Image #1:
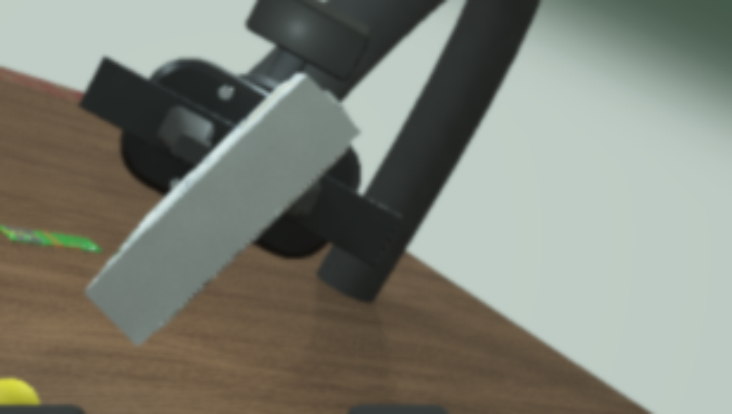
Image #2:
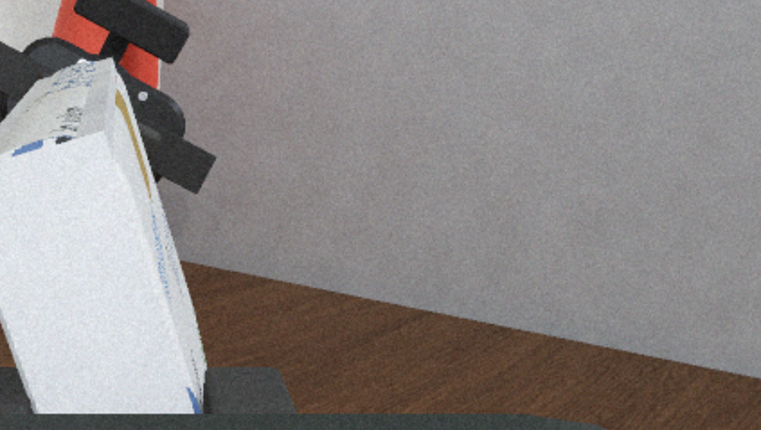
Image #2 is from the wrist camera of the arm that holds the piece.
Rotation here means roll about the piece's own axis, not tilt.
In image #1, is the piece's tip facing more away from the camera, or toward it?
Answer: toward
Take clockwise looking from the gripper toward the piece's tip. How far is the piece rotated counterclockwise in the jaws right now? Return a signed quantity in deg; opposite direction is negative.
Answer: 17
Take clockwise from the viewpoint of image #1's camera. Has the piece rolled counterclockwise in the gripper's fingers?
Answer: no
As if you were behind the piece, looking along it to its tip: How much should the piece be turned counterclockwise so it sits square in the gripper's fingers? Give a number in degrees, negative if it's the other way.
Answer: -17
